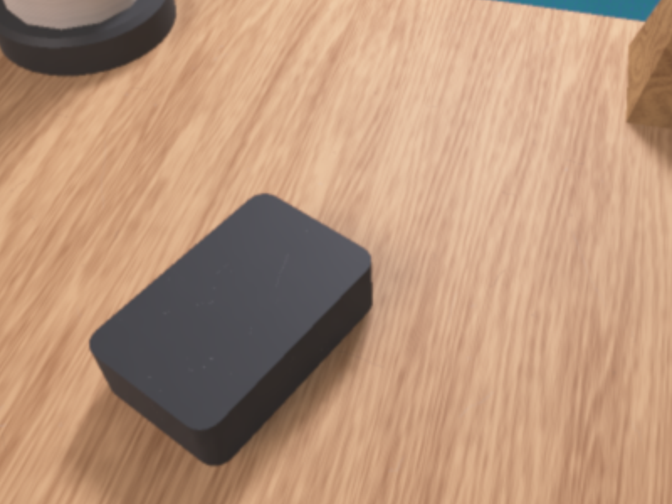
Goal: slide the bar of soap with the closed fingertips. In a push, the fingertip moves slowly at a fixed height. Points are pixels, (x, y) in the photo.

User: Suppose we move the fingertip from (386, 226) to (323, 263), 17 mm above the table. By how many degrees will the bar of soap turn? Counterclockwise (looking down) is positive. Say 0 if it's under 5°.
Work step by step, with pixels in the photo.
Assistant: In the photo, it goes mostly left.
The center of mass is at (241, 319). Projected to the push's height, it's at (239, 313).
The push's line passes through the center of mass.
Pushing left, through the center of mass, slides it with almost no turn.
Answer: 0
